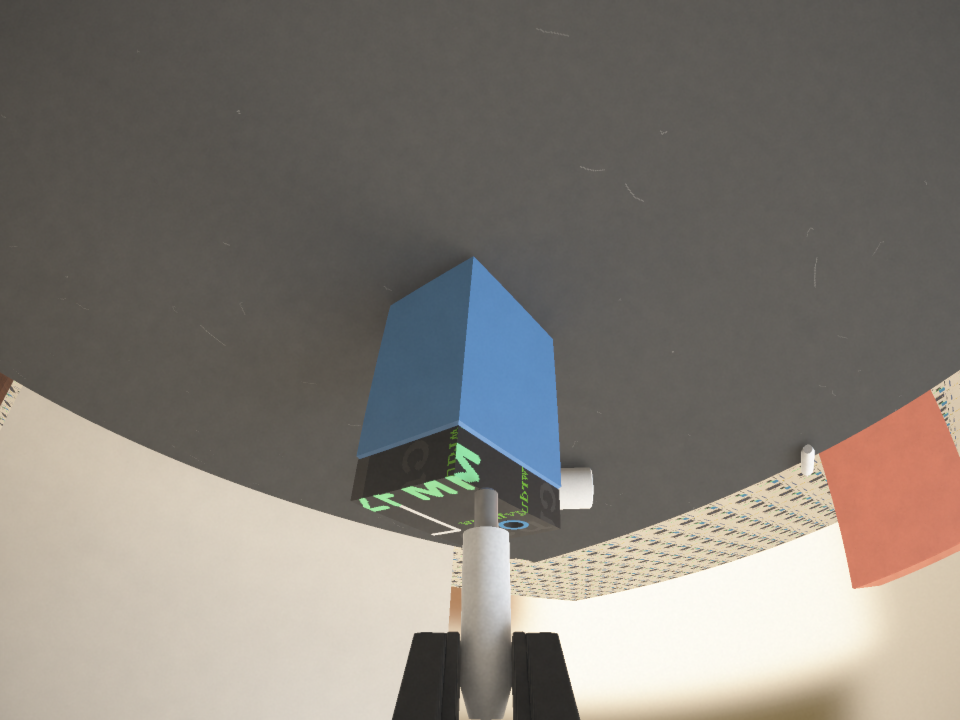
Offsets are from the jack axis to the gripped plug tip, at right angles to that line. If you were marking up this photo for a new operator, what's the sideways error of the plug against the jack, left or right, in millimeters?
Left, 7 mm
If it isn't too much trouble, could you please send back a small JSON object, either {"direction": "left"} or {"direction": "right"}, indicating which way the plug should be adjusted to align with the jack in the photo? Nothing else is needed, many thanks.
{"direction": "right"}
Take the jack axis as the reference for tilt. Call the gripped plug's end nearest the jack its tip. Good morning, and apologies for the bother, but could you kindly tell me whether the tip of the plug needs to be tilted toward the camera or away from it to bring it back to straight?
Toward
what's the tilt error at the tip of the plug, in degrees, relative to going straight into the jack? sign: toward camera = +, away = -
-3.9°
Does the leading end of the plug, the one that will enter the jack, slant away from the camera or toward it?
away
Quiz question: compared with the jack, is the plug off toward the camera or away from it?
Toward it
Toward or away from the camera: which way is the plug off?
Toward the camera
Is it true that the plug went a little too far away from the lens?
No
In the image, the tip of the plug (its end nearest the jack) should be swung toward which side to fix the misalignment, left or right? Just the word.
right
